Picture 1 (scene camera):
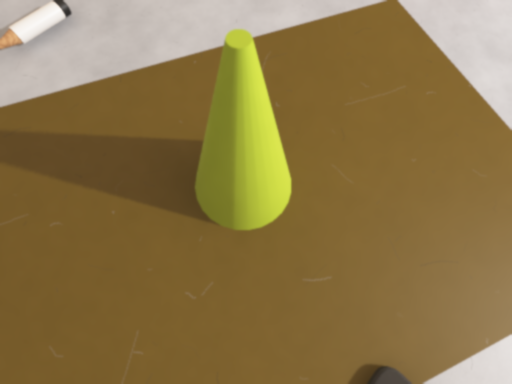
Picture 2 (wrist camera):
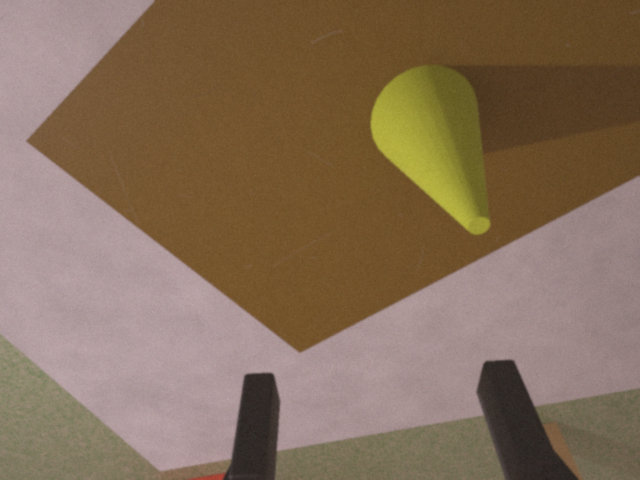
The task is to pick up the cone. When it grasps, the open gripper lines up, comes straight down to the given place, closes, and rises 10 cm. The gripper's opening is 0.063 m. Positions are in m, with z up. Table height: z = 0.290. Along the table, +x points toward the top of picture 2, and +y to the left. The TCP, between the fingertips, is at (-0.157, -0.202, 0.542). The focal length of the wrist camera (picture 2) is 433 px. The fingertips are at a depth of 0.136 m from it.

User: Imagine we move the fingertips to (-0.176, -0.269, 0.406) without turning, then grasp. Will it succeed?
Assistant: Yes.
